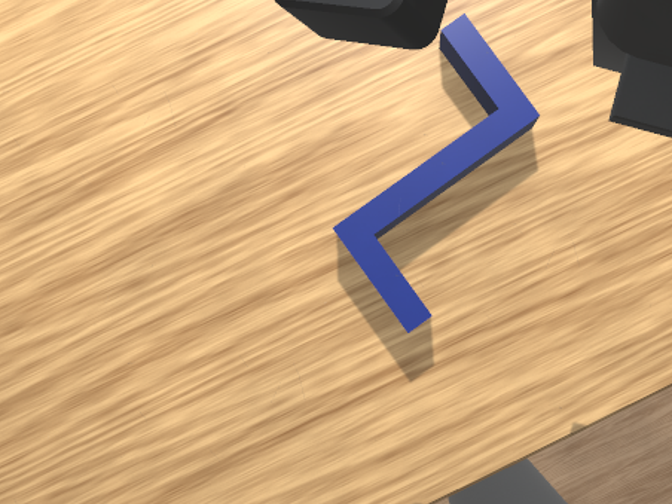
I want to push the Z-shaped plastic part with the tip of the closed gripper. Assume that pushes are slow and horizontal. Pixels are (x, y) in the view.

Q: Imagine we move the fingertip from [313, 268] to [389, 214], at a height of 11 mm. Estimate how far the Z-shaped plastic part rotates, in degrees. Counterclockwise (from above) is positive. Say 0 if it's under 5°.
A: 0

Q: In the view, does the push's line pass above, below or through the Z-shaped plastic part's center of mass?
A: Through it

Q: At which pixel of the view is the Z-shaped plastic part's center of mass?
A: [435, 176]
